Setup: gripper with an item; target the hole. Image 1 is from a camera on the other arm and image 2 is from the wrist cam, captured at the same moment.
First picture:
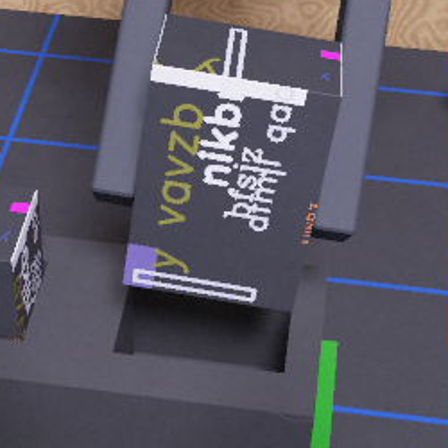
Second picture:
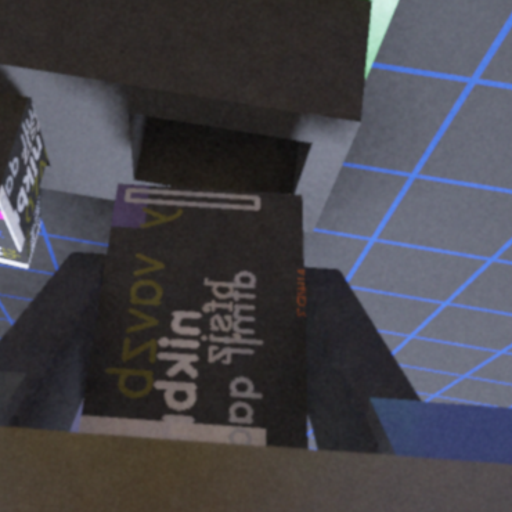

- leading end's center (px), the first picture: (211,266)
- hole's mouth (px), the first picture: (205,320)
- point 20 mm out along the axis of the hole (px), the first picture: (208,254)
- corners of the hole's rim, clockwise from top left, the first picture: (132,271), (294,289), (284,373), (112,352)
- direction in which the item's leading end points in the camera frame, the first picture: [-0.13, 0.82, 0.56]
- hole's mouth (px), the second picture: (215,163)
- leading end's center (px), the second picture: (207,225)
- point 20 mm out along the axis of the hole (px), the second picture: (199,246)
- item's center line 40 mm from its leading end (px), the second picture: (194,409)
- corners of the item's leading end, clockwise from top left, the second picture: (117,182), (302,194), (285,263), (125,253)
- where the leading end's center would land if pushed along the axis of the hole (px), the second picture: (219,161)
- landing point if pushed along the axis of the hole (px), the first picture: (209,317)
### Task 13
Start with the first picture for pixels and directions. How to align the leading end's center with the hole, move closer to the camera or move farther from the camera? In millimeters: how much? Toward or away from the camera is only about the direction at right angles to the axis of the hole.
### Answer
closer, 0.9 mm
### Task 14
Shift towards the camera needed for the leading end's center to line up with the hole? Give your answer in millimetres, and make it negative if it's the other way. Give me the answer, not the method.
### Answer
0.9
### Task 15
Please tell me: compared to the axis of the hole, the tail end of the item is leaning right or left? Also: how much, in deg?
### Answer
right, 6°
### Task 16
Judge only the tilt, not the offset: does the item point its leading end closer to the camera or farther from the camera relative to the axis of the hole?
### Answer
closer
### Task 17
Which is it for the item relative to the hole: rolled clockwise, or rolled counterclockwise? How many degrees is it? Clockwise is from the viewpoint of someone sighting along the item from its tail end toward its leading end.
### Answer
counterclockwise, 2°
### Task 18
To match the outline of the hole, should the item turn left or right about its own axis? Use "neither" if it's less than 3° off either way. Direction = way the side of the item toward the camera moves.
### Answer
neither
